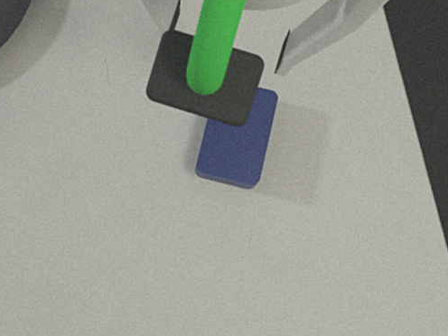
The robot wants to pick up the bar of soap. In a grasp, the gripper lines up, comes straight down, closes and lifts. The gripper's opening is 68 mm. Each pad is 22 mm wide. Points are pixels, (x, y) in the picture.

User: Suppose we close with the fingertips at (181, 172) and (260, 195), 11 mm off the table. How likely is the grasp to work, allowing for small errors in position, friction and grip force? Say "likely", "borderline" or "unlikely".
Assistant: likely
